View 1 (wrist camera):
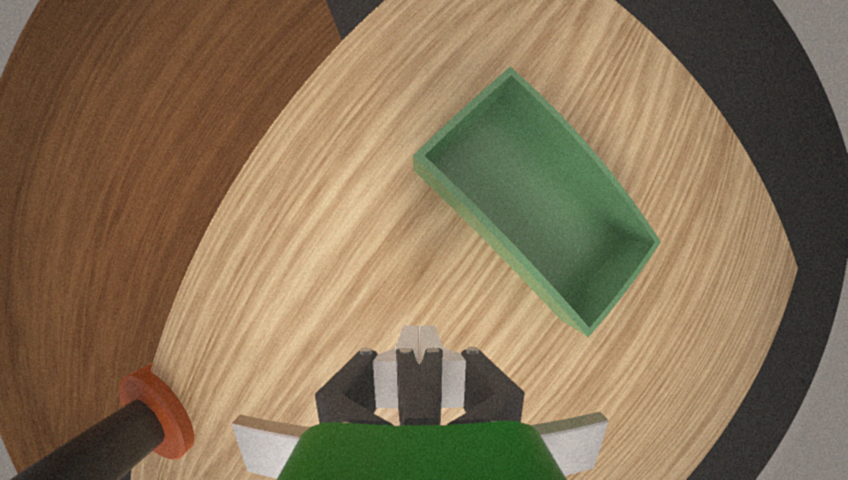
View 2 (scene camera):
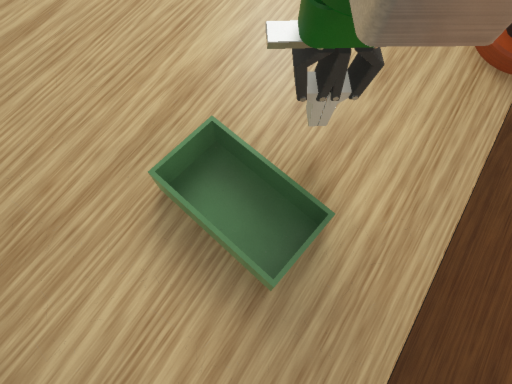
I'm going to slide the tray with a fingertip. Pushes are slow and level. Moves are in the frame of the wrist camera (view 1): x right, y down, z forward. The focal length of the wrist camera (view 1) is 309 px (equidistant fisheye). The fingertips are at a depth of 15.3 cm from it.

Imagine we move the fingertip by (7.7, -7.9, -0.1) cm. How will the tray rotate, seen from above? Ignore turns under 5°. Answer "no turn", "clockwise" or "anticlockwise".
no turn

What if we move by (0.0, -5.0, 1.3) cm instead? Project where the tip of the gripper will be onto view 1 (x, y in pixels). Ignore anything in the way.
(419, 247)

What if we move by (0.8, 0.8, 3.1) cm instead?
(433, 340)
